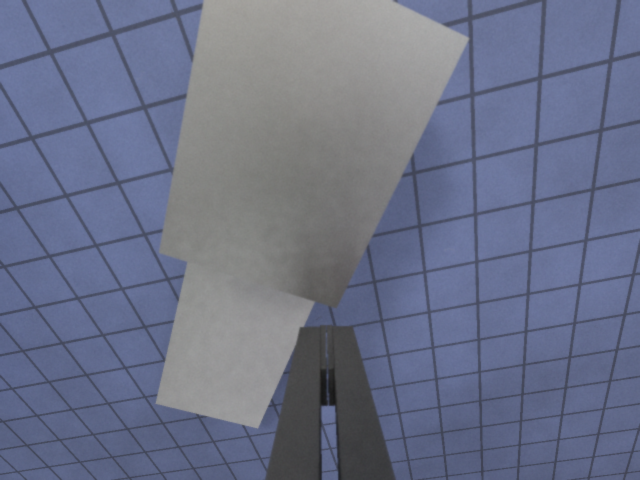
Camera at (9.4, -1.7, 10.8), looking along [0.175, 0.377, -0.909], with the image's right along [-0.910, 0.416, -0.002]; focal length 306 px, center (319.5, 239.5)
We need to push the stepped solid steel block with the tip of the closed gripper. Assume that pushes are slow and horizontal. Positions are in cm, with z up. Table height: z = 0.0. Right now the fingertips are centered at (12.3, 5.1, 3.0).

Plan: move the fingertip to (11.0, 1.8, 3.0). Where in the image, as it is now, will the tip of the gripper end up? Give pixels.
(320, 250)

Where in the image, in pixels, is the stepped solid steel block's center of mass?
(275, 215)

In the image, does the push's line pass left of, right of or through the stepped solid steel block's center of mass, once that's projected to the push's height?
Right of it

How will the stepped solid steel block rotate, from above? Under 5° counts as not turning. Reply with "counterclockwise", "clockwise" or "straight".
counterclockwise

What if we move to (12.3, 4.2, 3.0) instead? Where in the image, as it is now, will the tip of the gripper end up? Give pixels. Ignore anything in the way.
(316, 324)

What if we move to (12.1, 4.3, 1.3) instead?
(321, 294)
